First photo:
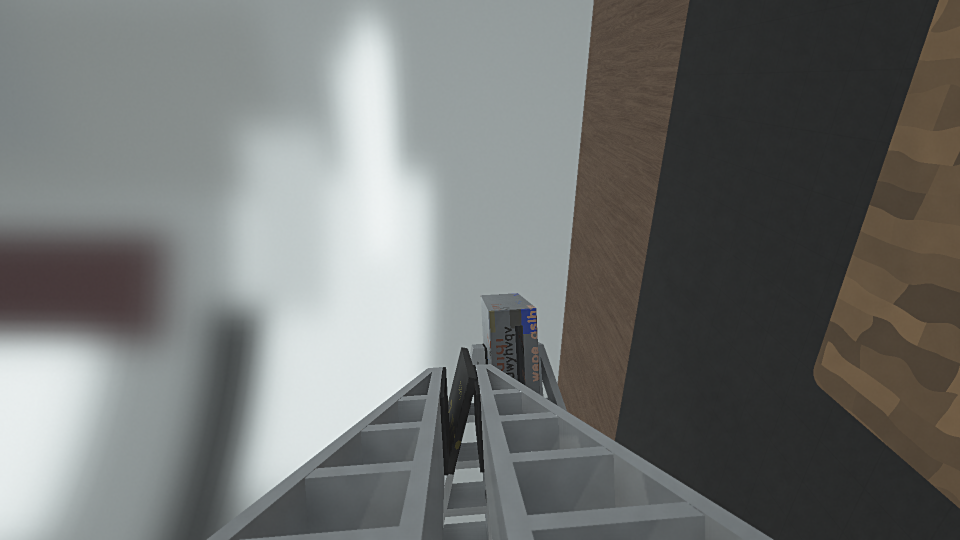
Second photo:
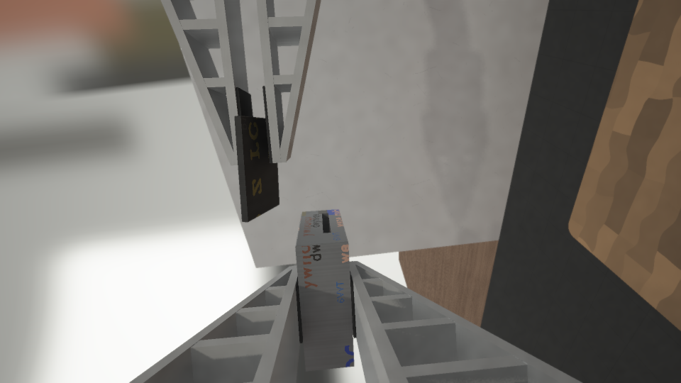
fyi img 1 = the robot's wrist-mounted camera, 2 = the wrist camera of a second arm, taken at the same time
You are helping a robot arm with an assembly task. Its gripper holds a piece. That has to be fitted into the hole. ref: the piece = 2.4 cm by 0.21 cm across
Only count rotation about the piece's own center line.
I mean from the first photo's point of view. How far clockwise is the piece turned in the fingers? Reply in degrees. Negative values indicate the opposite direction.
17

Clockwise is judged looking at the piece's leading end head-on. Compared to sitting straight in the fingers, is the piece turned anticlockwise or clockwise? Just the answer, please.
anticlockwise

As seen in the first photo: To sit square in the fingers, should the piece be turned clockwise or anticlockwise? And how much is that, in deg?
anticlockwise, 17°

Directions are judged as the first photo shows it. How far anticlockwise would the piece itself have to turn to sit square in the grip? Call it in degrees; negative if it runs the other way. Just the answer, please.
17
